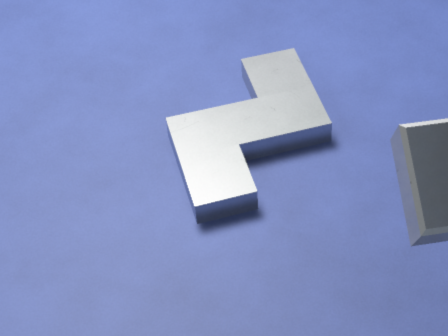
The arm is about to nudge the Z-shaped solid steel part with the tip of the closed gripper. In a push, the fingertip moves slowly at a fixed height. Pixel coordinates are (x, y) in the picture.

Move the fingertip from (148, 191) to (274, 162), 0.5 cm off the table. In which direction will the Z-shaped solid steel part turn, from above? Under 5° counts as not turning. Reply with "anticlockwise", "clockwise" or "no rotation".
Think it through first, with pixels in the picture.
In the picture, it goes mostly right.
The center of mass is at (249, 129).
The push's line passes below the center of mass.
Pushing right, below the center of mass, turns it counterclockwise.
Answer: anticlockwise
